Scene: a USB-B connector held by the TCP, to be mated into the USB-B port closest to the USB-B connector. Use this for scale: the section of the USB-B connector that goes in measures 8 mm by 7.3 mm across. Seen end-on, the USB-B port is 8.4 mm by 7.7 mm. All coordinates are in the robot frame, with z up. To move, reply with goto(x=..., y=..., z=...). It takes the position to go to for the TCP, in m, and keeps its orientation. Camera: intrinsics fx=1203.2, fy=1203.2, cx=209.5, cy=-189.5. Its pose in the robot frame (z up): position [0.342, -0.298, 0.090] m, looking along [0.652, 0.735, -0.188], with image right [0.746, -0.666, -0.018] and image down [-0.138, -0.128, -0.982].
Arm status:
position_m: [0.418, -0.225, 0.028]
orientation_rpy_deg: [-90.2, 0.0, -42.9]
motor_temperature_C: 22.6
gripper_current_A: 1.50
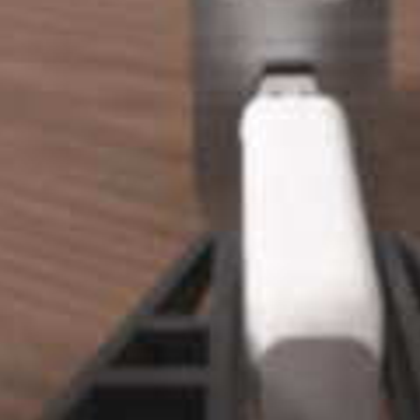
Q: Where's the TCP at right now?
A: [0.418, -0.225, 0.028]
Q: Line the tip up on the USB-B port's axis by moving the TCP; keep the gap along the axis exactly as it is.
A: goto(x=0.418, y=-0.225, z=0.028)
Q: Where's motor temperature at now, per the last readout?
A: 22.6 C
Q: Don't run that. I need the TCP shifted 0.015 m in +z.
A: goto(x=0.418, y=-0.225, z=0.043)
